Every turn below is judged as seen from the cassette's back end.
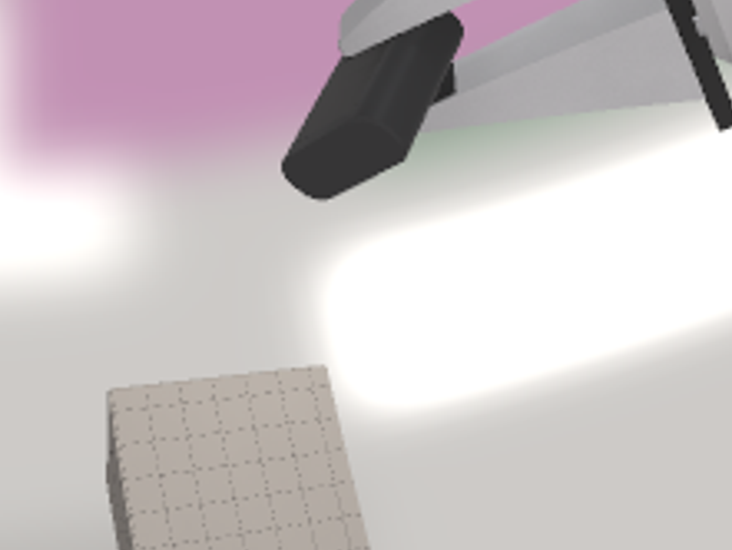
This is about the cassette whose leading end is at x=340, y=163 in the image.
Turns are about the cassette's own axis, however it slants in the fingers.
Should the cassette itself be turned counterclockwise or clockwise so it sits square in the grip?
counterclockwise
